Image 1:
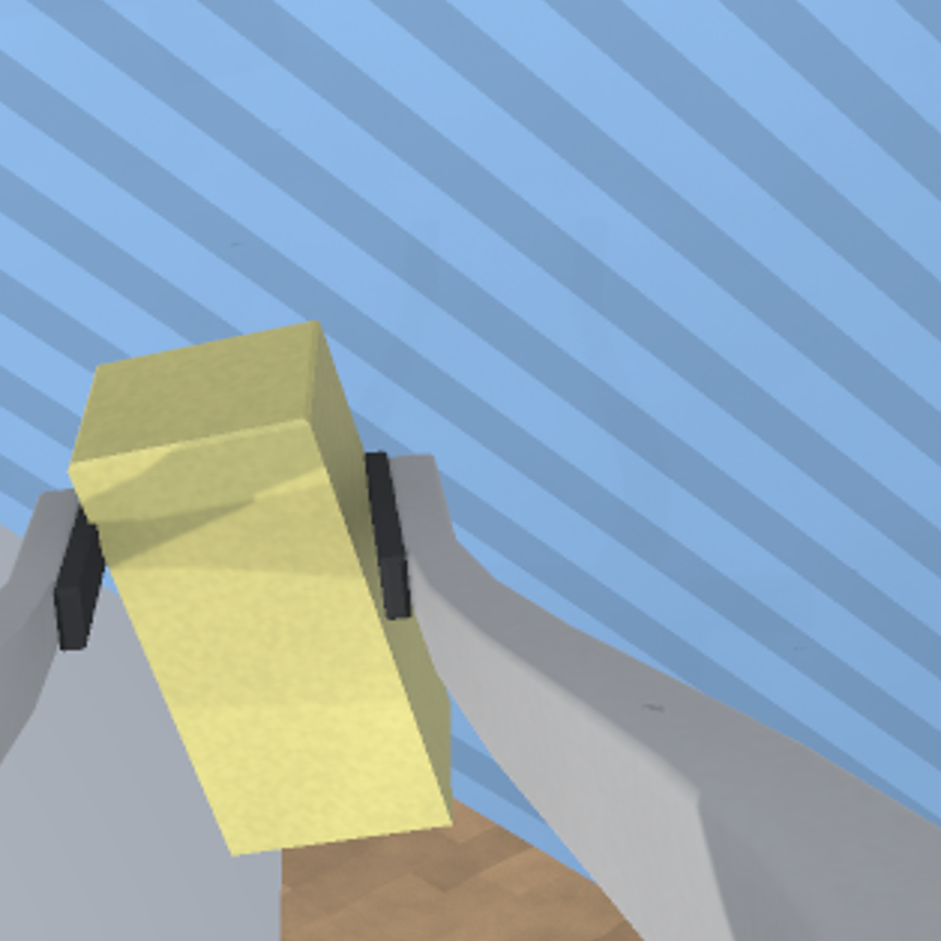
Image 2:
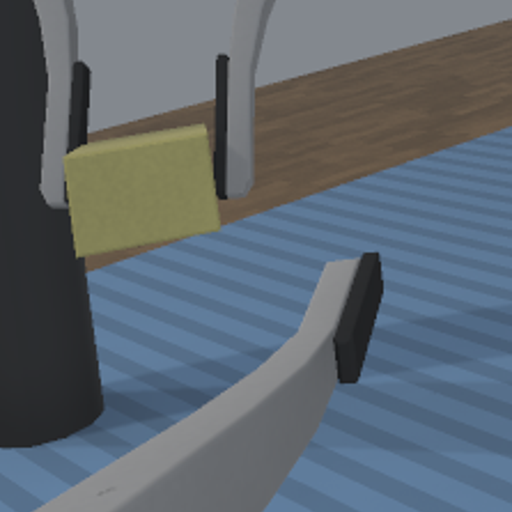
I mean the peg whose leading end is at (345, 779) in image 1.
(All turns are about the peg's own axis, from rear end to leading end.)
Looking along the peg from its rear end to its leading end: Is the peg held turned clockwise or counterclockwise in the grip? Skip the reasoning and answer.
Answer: clockwise

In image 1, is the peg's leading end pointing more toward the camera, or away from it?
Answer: away

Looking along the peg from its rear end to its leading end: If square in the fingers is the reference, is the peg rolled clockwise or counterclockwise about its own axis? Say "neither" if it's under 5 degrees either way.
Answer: clockwise

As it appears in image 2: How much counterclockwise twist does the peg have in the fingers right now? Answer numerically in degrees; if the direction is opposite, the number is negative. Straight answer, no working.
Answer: +6
